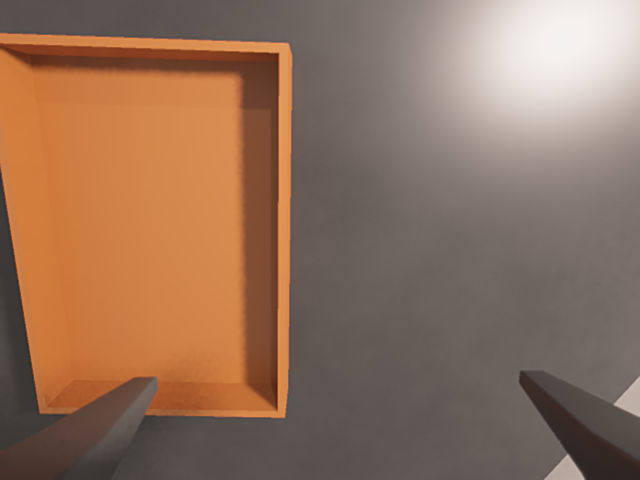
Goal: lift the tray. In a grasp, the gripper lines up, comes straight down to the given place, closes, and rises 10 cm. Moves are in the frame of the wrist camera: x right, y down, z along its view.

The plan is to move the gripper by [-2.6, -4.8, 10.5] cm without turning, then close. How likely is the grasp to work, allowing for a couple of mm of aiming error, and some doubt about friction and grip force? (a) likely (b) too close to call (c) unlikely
a

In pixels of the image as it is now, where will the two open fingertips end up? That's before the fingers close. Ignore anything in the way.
[188, 219] and [372, 216]

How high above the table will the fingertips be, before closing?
2.2 cm

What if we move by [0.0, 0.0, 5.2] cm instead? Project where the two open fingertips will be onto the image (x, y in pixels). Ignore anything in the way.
[210, 336] and [455, 332]
